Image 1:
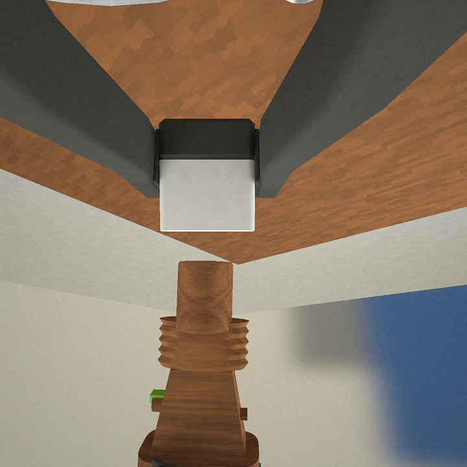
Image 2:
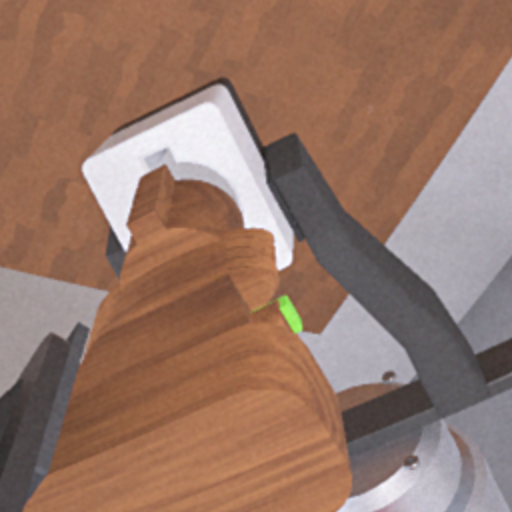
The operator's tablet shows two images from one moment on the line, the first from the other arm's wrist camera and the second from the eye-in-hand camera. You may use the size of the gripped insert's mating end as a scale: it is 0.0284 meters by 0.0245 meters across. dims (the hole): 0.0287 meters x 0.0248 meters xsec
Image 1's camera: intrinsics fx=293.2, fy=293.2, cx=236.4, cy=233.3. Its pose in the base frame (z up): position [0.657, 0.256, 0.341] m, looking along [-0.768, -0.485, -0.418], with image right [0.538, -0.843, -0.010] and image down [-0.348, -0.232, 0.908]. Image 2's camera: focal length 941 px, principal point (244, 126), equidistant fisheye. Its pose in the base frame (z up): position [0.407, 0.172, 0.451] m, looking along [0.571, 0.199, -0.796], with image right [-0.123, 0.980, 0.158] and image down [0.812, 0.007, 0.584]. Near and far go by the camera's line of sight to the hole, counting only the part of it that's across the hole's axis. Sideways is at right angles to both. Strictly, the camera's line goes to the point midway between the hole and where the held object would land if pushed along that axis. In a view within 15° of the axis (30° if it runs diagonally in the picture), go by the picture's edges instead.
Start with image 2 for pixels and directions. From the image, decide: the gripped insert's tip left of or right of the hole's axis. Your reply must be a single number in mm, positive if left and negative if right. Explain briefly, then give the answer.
Tip at (189, 229), hole at (187, 214)
Gap along the axis ≈ 14.6 mm
Pushed straight in, it lands at (197, 210)
Its miss has a component of 8.2 px right
Scale that way ≈ 4.25 px/mm
Offset = 8.2 / 4.25 = 1.9 mm
Answer: -1.9

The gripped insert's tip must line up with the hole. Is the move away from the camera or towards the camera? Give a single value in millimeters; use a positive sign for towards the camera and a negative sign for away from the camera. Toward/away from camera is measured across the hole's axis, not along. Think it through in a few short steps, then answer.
Image 2: tip at (189, 229), hole at (187, 214)
Image 1: tip at (206, 261), hole at (211, 229)
Let g be the gap along the axis, d the offset away from image 2's camera, and s the offset to the right in image 2
s ≈ 1.9 mm
In image 2 it looks 2.8 mm out along the axis: 0.32 g + 0.95 d - 0.01 s = 2.8
In image 1 it looks 14.6 mm out along the axis: 1.0 g + 0.03 d + 0.03 s = 14.6
Solving: g = 14.6 mm, d = -2.0 mm
Answer: -2.0

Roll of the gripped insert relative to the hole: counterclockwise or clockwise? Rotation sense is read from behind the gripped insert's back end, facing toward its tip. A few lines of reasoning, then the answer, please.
Across its tip, its midline runs from (145, 251) to (235, 206)
Matched to the hole, that would run from (144, 250) to (236, 207)
So it's rolled about 2° counterclockwise
Answer: Counterclockwise

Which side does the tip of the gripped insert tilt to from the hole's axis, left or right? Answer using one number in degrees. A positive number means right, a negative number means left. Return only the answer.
-6

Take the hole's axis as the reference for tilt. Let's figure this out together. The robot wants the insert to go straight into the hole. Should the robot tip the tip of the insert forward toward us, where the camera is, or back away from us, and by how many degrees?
Back away from us, 3 degrees.

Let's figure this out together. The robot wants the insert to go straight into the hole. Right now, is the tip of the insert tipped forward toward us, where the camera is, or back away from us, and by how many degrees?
Forward toward us, 3 degrees.
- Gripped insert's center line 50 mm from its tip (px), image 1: (202, 376)
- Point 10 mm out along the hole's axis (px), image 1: (211, 251)
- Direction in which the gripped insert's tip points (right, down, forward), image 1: [0.02, -1.00, 0.06]
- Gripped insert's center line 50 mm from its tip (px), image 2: (176, 341)
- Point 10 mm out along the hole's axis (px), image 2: (181, 226)
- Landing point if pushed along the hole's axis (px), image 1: (205, 229)
